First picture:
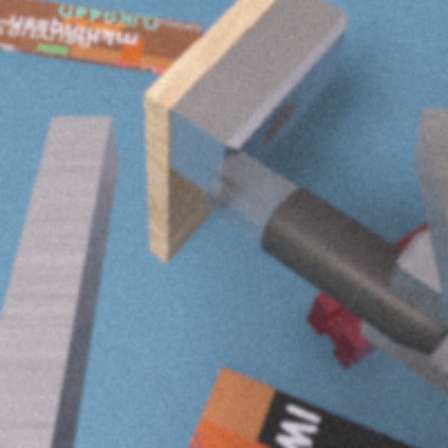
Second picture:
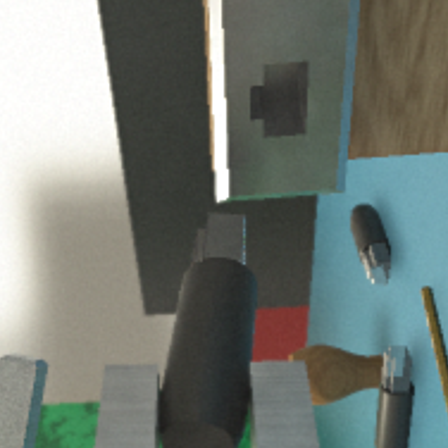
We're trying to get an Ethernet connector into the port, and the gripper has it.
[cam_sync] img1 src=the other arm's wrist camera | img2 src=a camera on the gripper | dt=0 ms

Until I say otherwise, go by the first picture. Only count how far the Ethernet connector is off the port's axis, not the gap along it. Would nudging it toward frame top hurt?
No
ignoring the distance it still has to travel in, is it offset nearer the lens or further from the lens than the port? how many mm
nearer the lens, 21.3 mm
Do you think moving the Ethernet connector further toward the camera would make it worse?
Yes
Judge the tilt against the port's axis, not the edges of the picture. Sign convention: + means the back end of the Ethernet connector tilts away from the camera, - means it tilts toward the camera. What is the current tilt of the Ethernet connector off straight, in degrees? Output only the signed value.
-7
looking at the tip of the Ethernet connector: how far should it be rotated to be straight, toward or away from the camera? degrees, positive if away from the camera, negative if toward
-7°
